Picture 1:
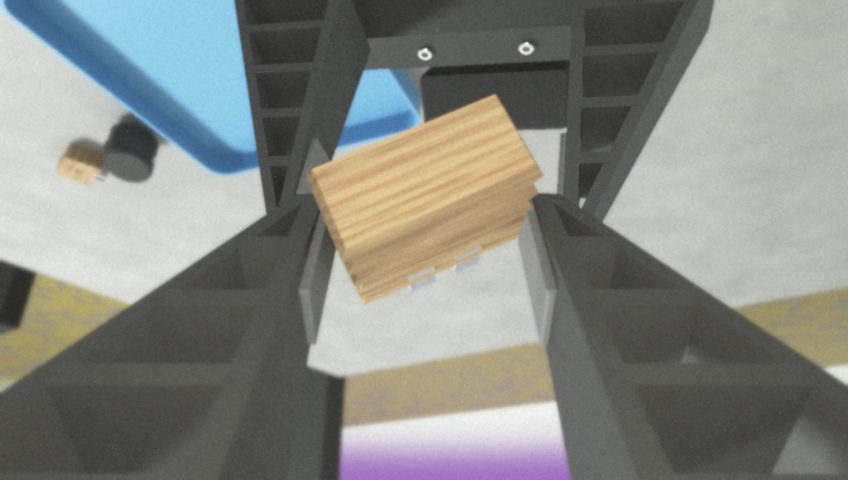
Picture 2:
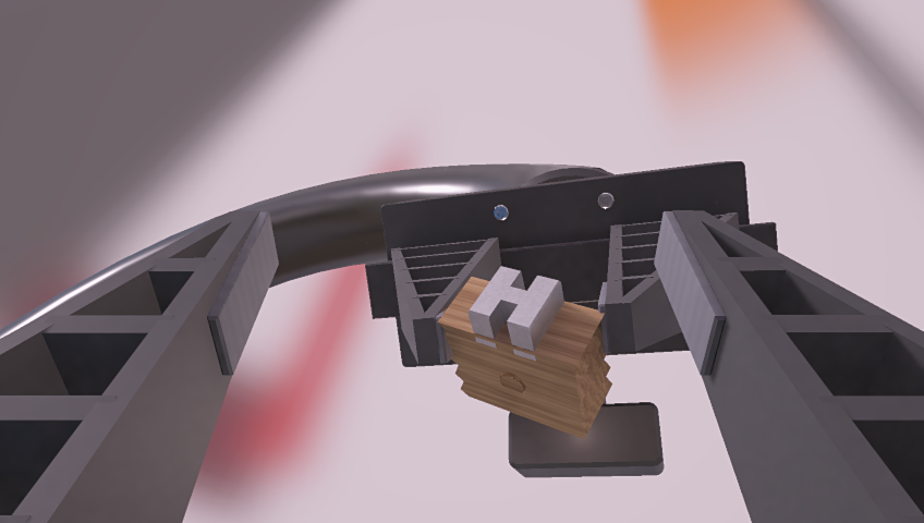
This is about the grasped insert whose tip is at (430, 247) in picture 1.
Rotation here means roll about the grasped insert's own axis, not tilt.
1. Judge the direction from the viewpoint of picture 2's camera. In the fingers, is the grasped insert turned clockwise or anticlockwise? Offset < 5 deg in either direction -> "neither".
Clockwise
